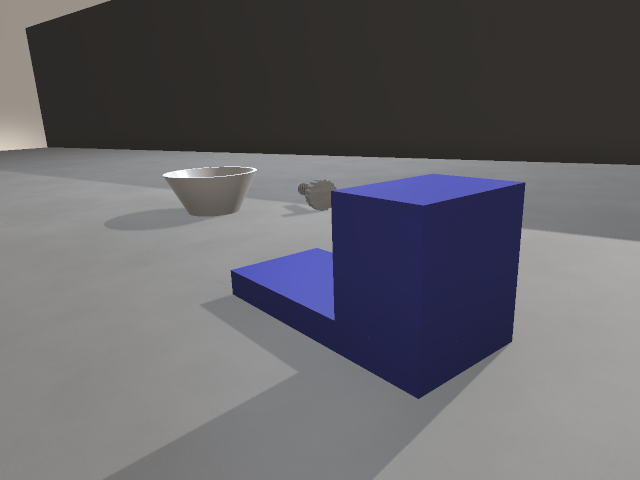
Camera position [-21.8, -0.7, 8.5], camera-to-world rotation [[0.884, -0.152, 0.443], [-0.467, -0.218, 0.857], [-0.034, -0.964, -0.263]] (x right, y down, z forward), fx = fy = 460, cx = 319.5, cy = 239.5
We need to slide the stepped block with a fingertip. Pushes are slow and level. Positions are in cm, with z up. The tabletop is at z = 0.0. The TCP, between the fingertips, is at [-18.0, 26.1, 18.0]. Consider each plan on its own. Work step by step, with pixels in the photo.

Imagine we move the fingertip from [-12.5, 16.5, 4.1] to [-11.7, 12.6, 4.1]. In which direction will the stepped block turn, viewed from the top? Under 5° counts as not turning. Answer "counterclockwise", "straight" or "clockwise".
Center of mass: [390, 277]
Path: [329, 219] to [398, 235]
Looking along the push, its line passes 0.1 cm right of the center of mass.
That leaves almost no lever to turn it.
Answer: straight

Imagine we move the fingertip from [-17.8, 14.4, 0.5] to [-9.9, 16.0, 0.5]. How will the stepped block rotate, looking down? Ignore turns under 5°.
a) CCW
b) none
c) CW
Center of mass: [390, 277]
Path: [232, 343] to [384, 287]
Looking along the push, its line passes 2.5 cm left of the center of mass.
Pushing on the left turns it clockwise.
Answer: c

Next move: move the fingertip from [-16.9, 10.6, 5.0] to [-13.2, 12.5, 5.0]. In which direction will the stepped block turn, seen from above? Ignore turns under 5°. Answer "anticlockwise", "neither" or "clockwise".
Center of mass: [390, 277]
Path: [292, 246] to [365, 217]
Looking along the push, its line passes 0.1 cm left of the center of mass.
That leaves almost no lever to turn it.
Answer: neither
